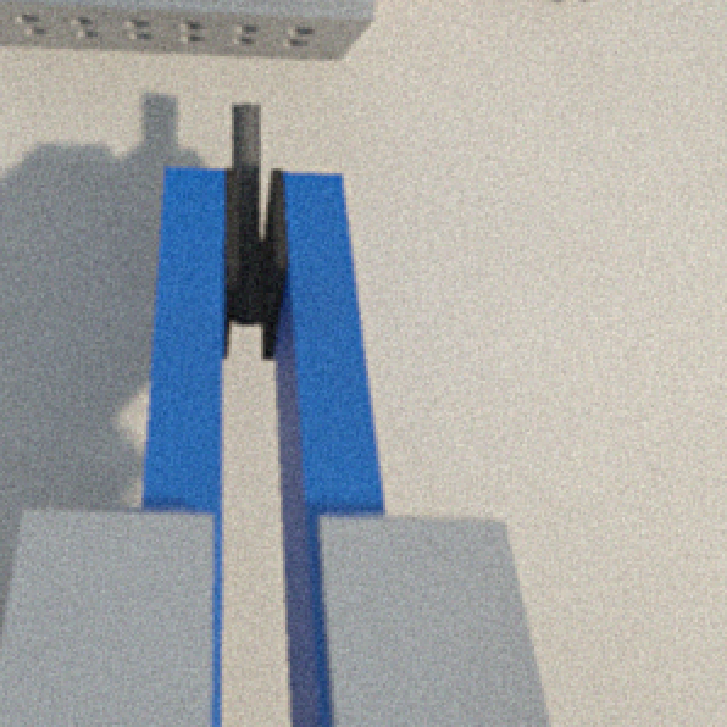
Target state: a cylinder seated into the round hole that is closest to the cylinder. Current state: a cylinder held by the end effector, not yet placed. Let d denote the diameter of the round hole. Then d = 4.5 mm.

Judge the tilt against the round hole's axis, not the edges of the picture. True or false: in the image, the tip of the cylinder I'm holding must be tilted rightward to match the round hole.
True

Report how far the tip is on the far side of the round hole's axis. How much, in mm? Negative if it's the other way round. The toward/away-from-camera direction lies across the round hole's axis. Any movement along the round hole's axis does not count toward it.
-0.7
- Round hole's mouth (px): (241, 40)
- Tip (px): (246, 105)
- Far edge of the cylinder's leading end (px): (245, 107)
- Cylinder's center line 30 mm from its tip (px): (247, 314)
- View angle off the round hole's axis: 78°
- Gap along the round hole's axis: 9.5 mm
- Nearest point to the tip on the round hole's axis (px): (239, 105)
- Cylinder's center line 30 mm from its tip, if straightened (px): (238, 314)
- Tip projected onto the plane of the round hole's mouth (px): (248, 39)
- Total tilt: 2°
